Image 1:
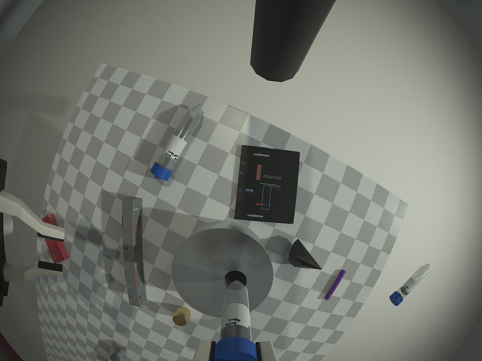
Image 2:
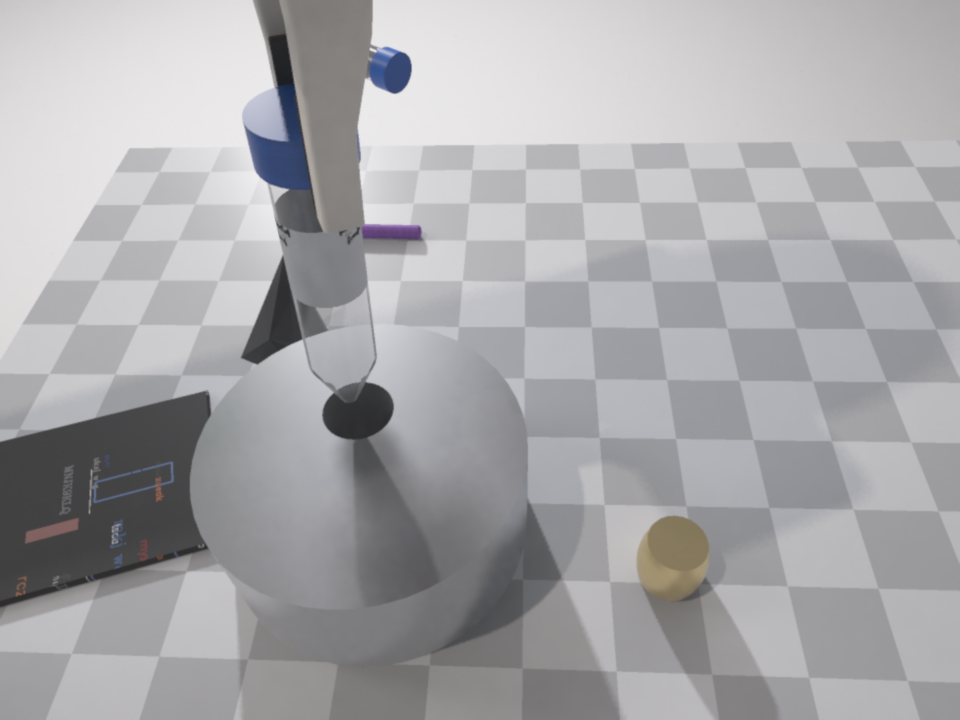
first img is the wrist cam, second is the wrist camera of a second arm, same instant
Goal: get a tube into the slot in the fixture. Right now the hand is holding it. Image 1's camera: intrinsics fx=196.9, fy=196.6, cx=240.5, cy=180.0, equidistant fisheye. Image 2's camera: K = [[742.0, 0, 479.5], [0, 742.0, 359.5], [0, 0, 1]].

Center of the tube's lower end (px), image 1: [236, 282]
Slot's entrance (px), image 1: [235, 280]
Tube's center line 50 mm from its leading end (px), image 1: [235, 313]
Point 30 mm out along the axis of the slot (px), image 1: [234, 295]
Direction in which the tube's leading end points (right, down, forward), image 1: [-0.01, -0.01, 1.00]
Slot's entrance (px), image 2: [358, 409]
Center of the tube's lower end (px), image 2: [349, 396]
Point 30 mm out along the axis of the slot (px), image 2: [341, 350]
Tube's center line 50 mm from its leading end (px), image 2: [329, 281]
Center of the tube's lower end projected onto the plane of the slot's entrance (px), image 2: [352, 408]
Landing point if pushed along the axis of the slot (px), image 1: [236, 279]
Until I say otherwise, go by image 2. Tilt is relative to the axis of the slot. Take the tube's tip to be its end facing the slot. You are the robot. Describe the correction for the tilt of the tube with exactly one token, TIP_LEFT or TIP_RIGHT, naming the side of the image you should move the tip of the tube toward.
TIP_RIGHT
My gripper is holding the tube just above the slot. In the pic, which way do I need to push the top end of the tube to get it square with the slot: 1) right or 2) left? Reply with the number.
2
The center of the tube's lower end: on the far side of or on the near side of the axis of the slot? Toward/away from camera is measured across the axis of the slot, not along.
Far side
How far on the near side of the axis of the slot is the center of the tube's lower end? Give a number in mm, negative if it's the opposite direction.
-1.0
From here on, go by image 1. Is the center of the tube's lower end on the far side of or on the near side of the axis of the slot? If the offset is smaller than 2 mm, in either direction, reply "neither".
neither
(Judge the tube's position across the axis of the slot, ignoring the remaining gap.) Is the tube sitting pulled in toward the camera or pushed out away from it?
Pulled in toward the camera, 1.5 mm.
